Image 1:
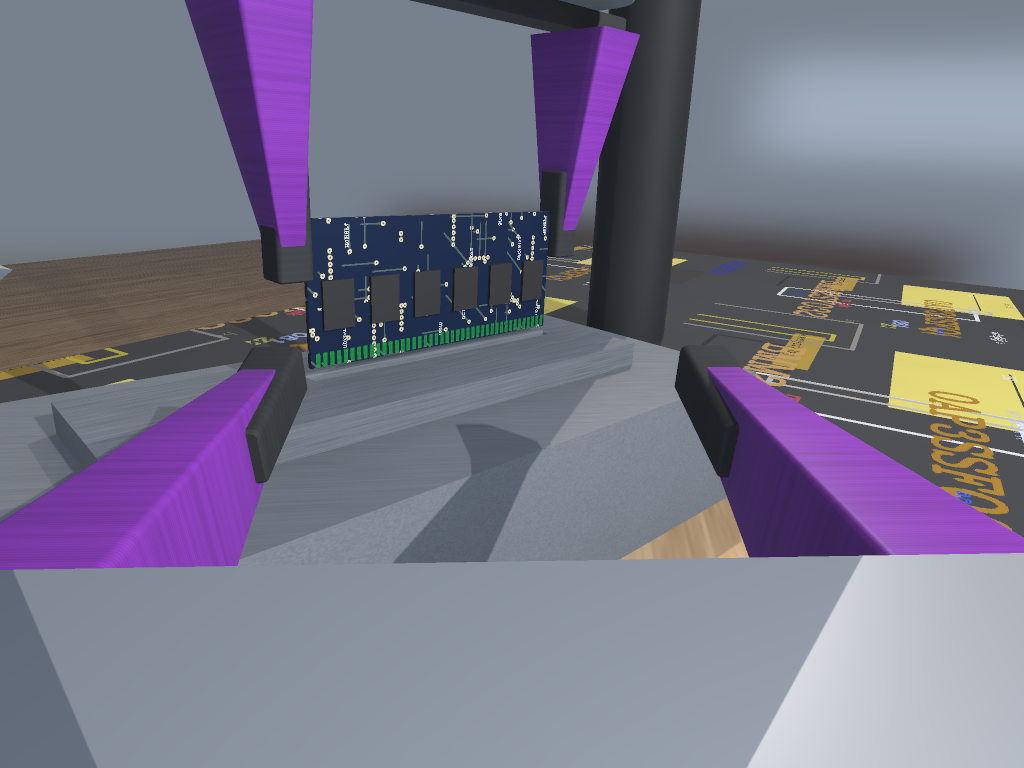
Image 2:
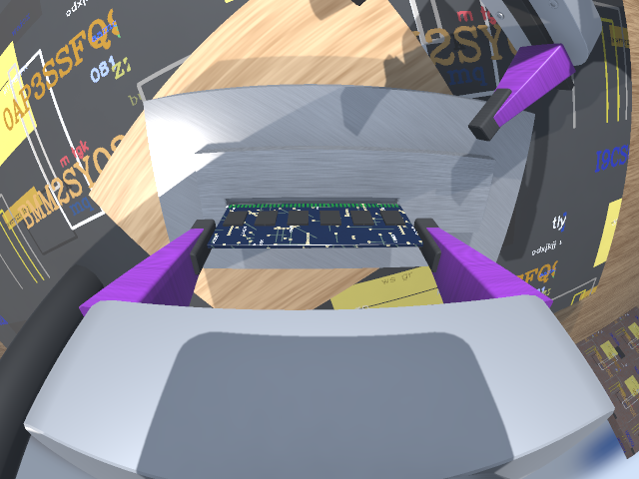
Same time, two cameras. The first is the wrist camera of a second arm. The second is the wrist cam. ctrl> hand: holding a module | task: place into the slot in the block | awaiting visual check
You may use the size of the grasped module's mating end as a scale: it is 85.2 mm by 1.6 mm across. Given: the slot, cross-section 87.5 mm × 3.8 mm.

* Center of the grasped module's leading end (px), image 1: [441, 344]
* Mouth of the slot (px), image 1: [446, 351]
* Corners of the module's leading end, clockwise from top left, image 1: [315, 367], [535, 325], [538, 326], [318, 368]
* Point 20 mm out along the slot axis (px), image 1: [447, 285]
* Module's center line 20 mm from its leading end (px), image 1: [442, 277]
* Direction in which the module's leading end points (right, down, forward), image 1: [-0.05, 0.95, 0.32]
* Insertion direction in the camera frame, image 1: [-0.05, 0.95, 0.32]
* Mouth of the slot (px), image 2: [311, 201]
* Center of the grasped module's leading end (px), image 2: [314, 204]
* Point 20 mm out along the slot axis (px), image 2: [312, 220]
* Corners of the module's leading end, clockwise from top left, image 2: [233, 204], [395, 203], [395, 206], [233, 207]
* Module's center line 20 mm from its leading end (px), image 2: [315, 224]
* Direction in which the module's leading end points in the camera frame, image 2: [-0.04, -0.50, 0.86]
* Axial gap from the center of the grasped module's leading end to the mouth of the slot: 2.3 mm
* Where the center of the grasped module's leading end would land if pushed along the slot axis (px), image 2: [314, 202]
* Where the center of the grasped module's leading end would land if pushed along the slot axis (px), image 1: [441, 351]
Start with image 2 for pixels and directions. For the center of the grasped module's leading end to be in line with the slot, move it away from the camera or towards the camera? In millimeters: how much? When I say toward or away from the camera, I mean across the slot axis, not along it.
0.6 mm towards
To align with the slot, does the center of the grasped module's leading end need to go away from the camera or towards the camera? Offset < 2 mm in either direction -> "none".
none
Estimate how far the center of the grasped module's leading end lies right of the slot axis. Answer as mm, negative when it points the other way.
1.3
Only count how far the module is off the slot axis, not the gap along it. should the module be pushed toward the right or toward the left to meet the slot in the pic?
toward the left
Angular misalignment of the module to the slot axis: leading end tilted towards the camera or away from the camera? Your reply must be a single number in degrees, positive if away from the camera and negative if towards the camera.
0
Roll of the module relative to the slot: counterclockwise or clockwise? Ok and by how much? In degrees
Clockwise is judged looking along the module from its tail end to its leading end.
0°
